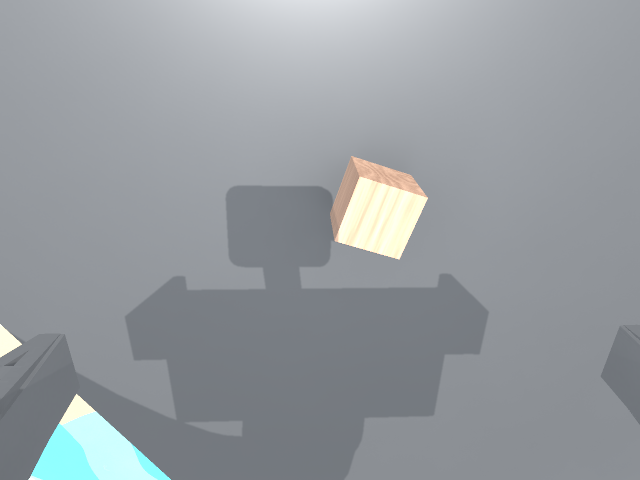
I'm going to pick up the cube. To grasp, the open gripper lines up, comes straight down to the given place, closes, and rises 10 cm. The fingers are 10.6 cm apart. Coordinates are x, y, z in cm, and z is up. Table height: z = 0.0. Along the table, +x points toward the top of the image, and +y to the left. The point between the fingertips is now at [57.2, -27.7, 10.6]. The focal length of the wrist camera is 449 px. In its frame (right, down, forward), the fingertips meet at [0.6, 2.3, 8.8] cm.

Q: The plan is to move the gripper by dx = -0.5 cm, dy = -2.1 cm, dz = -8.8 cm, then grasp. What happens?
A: It's held firmly, and lifts cleanly.

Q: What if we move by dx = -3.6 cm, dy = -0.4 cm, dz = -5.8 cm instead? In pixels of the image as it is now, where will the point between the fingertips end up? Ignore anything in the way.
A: [339, 323]

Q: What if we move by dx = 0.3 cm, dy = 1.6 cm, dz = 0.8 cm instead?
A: [265, 375]

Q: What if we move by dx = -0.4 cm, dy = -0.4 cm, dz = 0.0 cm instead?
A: [370, 370]

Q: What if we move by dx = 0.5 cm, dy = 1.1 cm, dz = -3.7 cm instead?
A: [295, 249]

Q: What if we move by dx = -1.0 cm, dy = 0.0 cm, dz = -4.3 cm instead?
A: [332, 285]
